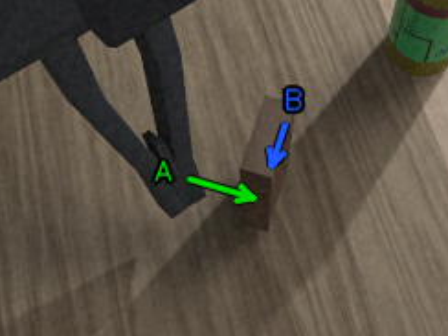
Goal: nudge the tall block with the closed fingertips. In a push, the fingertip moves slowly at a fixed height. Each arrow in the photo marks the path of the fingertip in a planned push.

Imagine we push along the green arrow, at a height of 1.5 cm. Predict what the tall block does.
It slides, and turns counterclockwise by about 35° (seen from above).
